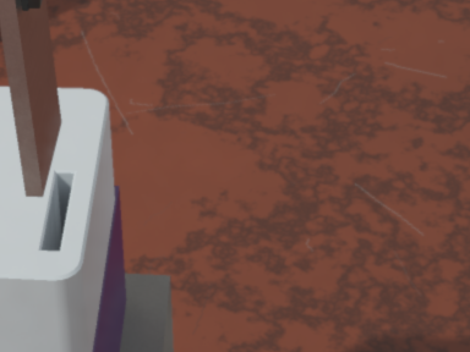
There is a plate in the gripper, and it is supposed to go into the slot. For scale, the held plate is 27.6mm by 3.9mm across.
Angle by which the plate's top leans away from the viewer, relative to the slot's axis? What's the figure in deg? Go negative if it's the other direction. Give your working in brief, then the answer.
If it were straight, the plate would be seen about 50° from end-on
It's seen about 53° from end-on
Its top leans 53 - 50 = 3° away from the viewer, so its lower end points toward the viewer
So: 3
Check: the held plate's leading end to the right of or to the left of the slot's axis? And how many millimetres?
2.1 mm left
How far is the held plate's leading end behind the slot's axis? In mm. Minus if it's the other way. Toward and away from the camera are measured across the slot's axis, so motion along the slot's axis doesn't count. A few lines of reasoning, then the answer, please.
Lower end at (44, 159), slot at (58, 209)
Gap along the axis ≈ 26.7 mm
Pushed straight in, it lands at (52, 245)
Its miss has a component of 35.4 px toward the viewer
Scale that way ≈ 2.83 px/mm
Offset = 35.4 / 2.83 = 12.5 mm
So: -12.5
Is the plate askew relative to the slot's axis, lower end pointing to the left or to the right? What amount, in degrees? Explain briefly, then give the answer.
Lower end at (44, 159)
30 mm back along its center line: (29, 50)
If it were straight, that would be at (34, 53)
The difference has a component of 5.0 px to the left
At about 4.59 px/mm, that's 5.0 / 4.59 = 1.1 mm
Its top leans asin(1.1 / 30) = 2° that way, so its lower end points to the right
So: 2° right
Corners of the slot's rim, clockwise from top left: (56, 171), (74, 171), (59, 249), (41, 248)
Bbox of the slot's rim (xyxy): [41, 171, 74, 249]
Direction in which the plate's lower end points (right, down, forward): [0.13, 0.85, 0.52]
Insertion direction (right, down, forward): [0.09, 0.82, 0.56]
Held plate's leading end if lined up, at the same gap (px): (50, 123)
